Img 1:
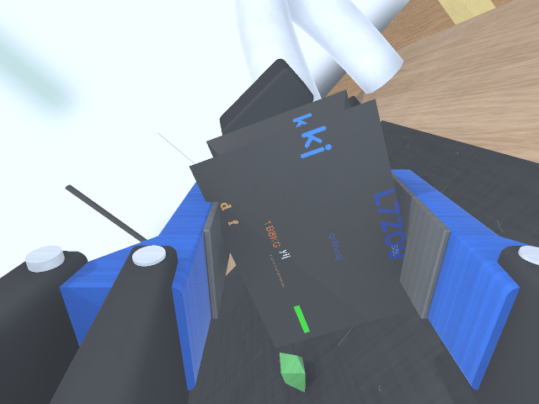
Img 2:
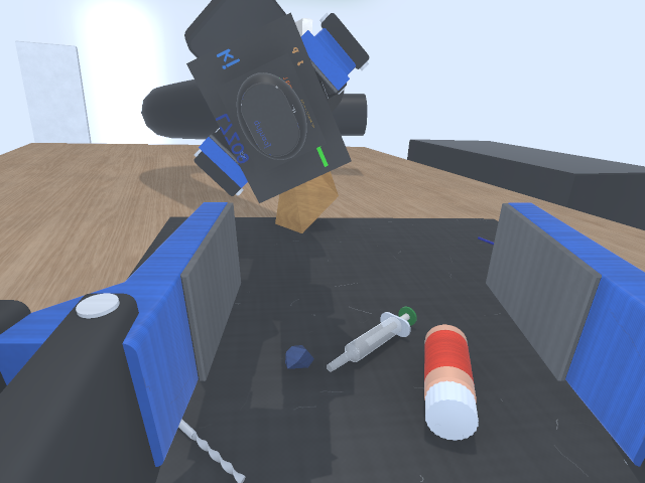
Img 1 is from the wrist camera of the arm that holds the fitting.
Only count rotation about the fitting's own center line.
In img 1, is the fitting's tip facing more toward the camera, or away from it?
away
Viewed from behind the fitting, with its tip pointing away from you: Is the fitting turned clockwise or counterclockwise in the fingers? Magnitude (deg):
20° counterclockwise
